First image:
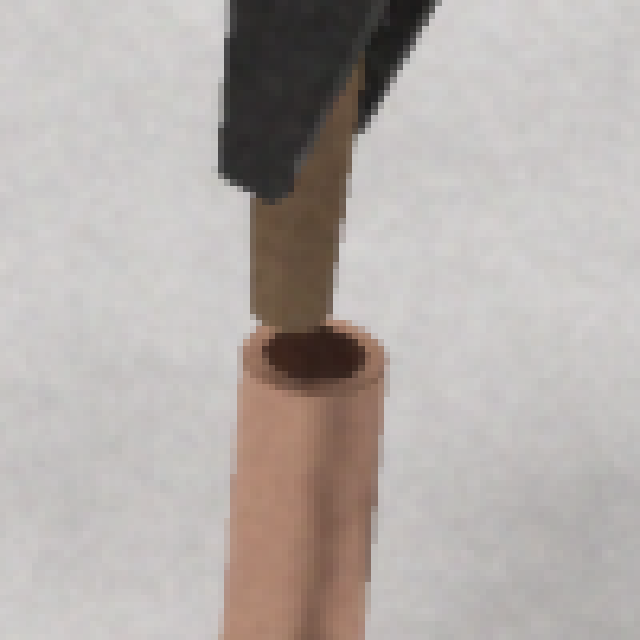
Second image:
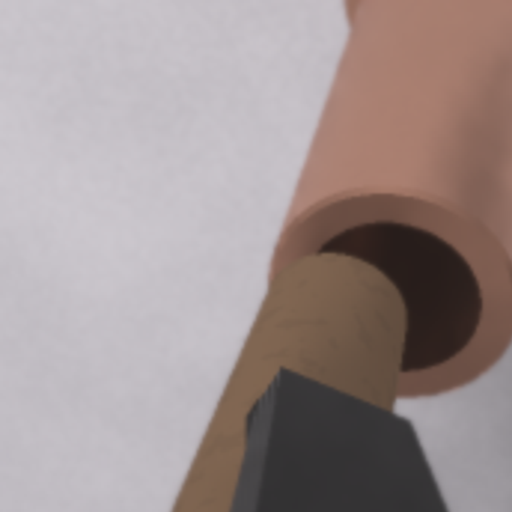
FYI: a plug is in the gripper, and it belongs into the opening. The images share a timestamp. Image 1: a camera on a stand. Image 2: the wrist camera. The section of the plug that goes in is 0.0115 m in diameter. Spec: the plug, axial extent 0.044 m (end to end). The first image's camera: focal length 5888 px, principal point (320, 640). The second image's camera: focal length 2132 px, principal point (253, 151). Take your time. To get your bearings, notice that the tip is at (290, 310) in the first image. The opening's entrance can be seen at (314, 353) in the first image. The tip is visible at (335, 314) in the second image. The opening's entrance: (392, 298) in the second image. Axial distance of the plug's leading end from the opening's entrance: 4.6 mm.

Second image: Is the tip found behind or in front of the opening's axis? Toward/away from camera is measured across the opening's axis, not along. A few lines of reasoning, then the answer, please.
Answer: The second image: tip at (335, 314), opening at (392, 298)
The first image: tip at (290, 310), opening at (314, 353)
Let g be the gap along the axis, d the offset away from the second image's camera, and s the offset to the right in the second image
s ≈ -3.3 mm
In the second image it looks 1.9 mm out along the axis: 0.57 g + 0.82 d + 0.02 s = 1.9
In the first image it looks 4.6 mm out along the axis: 0.84 g - 0.54 d - 0.09 s = 4.6
Solving: g = 4.6 mm, d = -0.8 mm
Final answer: in front
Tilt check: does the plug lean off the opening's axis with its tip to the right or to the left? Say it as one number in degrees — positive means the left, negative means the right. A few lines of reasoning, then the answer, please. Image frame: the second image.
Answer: Tip at (335, 314)
10 mm back along its center line: (308, 406)
If it were straight, that would be at (308, 406)
The difference has a component of 0.0 px to the left
At about 16.49 px/mm, that's 0.0 / 16.49 = 0.0 mm
Its rear end leans asin(0.0 / 10) = 0° that way
Final answer: 0
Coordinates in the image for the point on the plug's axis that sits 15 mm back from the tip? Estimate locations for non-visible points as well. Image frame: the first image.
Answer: (298, 198)
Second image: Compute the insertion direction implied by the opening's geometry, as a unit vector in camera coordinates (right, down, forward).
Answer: [0.19, -0.50, 0.85]
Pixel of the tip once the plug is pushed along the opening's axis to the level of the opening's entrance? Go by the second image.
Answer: (346, 275)
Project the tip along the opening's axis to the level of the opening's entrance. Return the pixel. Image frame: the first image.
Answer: (287, 345)
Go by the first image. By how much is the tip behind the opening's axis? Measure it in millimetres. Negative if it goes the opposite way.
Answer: 1.4
